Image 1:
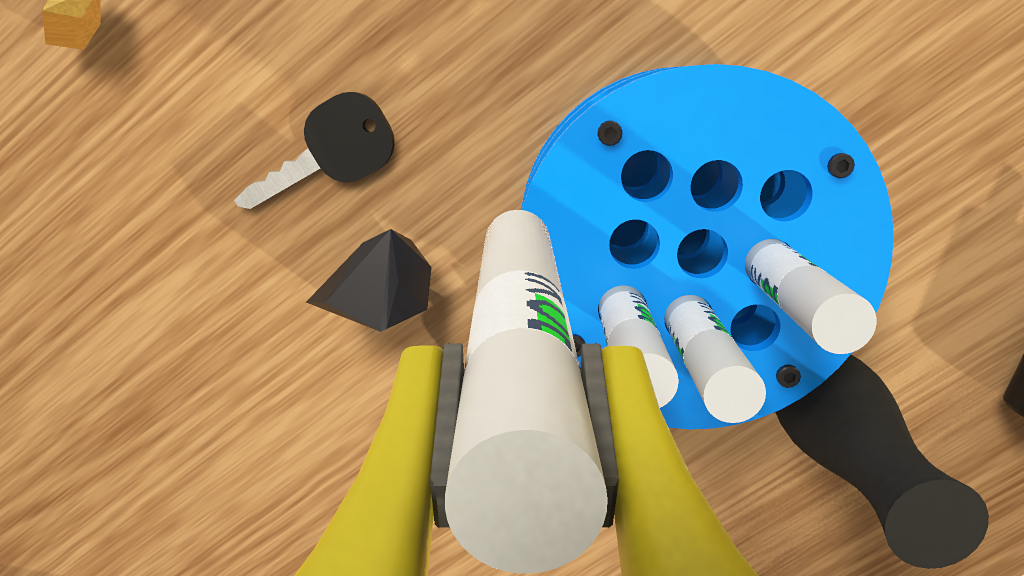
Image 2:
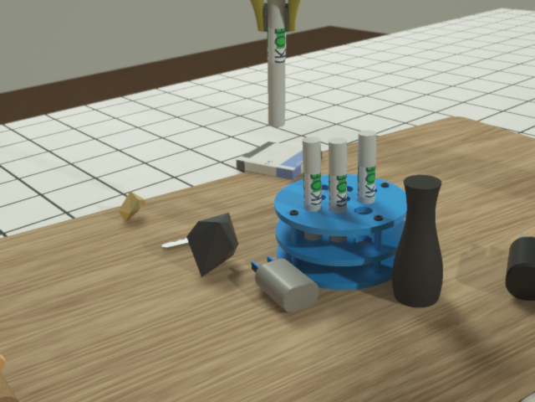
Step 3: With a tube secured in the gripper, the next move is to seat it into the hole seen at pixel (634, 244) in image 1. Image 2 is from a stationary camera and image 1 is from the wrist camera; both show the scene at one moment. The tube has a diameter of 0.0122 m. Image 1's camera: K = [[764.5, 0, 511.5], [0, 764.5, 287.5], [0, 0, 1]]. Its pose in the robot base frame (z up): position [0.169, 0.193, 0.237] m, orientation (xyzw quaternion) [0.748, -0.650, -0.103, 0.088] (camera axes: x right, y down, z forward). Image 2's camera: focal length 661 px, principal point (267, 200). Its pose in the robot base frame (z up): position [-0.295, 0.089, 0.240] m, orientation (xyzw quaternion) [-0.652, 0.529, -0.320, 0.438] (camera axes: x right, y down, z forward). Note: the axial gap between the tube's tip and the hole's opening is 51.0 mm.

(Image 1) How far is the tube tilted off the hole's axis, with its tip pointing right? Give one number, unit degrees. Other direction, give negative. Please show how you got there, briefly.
Tip at (517, 240)
50 mm back along its center line: (520, 328)
If it were straight, that would be at (504, 323)
The difference has a component of 16.2 px right
At about 7.98 px/mm, that's 16.2 / 7.98 = 2.0 mm
Its rear end leans asin(2.0 / 50) = 2° that way, so its tip points left
Final answer: -2

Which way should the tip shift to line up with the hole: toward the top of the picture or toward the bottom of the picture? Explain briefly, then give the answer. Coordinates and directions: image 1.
Tip at (517, 240), hole at (634, 244)
Gap along the axis ≈ 51.0 mm
Pushed straight in, it lands at (524, 199)
Its miss has a component of 44.3 px toward the top of the picture
Scale that way ≈ 3.89 px/mm
Offset = 44.3 / 3.89 = 11.4 mm
Final answer: down

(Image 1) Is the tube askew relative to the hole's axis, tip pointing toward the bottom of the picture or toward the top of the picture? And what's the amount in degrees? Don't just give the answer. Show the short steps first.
Tip at (517, 240)
50 mm back along its center line: (520, 328)
If it were straight, that would be at (504, 323)
The difference has a component of 4.6 px toward the bottom of the picture
At about 7.59 px/mm, that's 4.6 / 7.59 = 0.6 mm
Its rear end leans asin(0.6 / 50) = 1° that way, so its tip points toward the top of the picture
Final answer: up, 1°
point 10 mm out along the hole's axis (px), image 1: (639, 253)
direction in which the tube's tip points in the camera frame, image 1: [0.00, -0.28, 0.96]
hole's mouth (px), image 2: (317, 197)
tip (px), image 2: (276, 124)
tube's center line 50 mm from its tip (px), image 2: (276, 53)
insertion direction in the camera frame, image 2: [0.05, 0.91, 0.41]
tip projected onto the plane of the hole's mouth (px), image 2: (279, 191)

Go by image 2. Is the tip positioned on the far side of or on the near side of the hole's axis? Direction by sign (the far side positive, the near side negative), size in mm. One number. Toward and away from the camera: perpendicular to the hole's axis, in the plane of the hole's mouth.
+13.4
